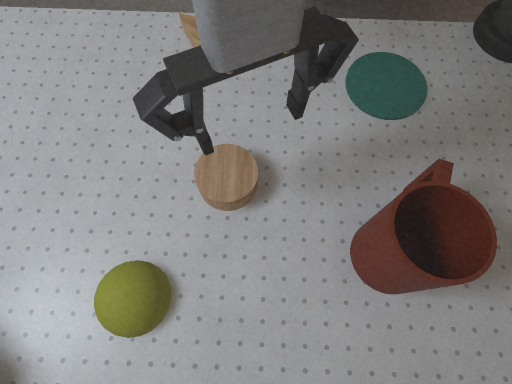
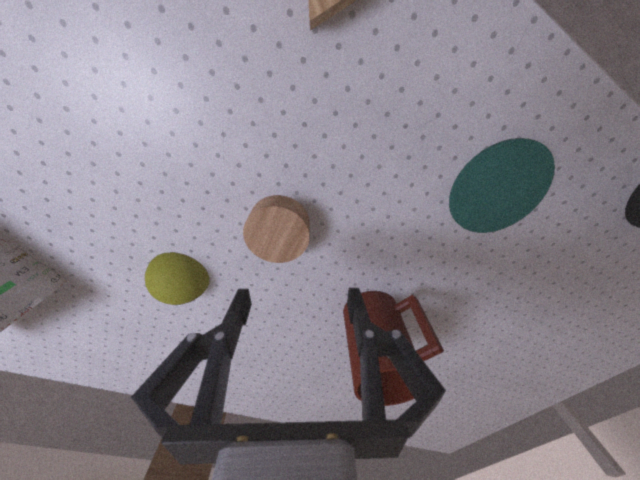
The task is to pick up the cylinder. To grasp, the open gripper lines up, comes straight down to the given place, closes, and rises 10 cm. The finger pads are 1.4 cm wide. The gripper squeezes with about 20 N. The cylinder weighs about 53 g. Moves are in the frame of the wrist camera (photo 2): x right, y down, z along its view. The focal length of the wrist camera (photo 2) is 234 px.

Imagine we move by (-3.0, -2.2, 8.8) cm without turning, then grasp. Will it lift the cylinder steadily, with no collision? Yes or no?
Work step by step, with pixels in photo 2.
Open fingertips: (247, 256) and (310, 256)
Their height above the table: 1.4 cm
Way in: clear.
The fingers overlap it by 1.4 cm from their tips.
They only catch its edge, so the first finger pushes it aside.
Answer: No

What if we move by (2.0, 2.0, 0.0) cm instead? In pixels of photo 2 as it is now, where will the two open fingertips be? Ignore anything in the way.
(278, 325) and (375, 323)

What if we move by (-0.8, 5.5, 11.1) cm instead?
(271, 320) and (329, 319)

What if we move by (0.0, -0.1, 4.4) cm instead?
(265, 283) and (341, 282)

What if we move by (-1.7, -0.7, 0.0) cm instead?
(226, 287) and (323, 286)
